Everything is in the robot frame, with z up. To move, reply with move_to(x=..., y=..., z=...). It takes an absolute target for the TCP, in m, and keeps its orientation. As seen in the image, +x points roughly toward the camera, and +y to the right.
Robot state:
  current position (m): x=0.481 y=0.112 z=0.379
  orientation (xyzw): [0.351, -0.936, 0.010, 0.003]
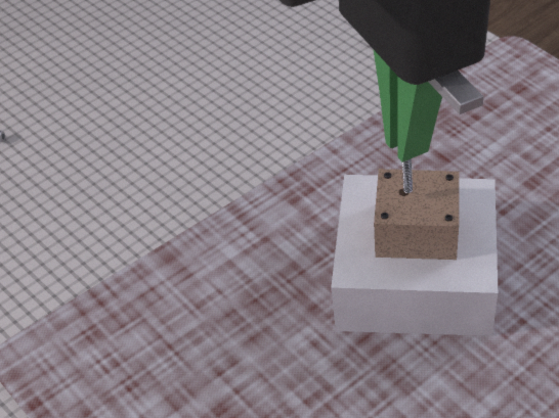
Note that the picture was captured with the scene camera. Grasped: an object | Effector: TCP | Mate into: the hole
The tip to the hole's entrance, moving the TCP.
move_to(x=0.476, y=0.109, z=0.372)

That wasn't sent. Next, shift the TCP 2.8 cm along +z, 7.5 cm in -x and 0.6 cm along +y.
move_to(x=0.406, y=0.118, z=0.407)
